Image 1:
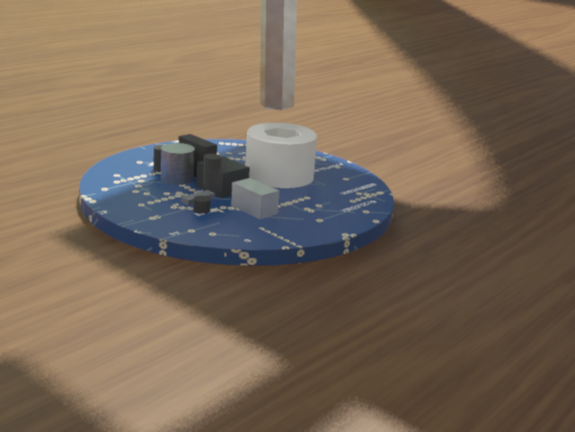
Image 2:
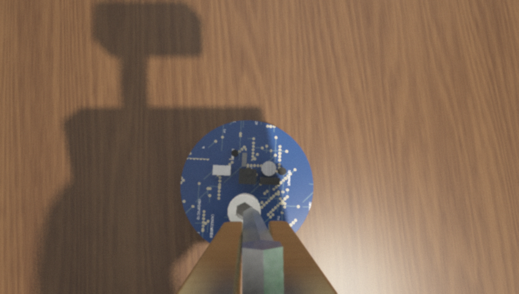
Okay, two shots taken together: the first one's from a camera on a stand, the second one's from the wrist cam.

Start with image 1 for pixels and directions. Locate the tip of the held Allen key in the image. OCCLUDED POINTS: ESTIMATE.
[276, 106]

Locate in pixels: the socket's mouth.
[282, 132]

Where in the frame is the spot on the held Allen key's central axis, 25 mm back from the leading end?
[278, 2]

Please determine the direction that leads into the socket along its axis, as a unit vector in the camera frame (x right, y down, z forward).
[-0.07, 0.93, 0.37]

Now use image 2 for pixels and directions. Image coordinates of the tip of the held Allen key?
[250, 215]

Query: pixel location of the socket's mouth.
[244, 211]

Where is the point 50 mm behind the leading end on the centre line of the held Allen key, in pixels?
[255, 235]

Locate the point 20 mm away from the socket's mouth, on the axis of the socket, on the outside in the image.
[242, 217]

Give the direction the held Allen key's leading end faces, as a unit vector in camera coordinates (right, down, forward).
[-0.06, 0.13, 0.99]

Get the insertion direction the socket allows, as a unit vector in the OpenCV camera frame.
[-0.02, 0.11, 0.99]

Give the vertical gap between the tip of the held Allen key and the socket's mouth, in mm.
5.4 mm

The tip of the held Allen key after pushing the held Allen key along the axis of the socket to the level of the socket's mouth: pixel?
[251, 214]

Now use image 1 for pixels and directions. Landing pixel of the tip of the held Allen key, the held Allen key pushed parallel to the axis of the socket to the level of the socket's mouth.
[275, 127]

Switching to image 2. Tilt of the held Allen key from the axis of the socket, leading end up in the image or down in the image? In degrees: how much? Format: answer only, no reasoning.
down, 1°

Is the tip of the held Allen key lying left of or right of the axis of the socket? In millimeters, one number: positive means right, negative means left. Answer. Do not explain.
3.5

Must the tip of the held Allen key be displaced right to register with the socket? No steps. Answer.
no

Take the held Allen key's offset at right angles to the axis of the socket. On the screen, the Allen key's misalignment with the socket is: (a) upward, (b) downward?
(b) downward

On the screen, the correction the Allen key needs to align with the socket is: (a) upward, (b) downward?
(a) upward

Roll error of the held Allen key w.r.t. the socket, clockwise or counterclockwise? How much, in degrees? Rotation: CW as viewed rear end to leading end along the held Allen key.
counterclockwise, 3°

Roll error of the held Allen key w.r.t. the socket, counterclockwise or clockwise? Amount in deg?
counterclockwise, 3°
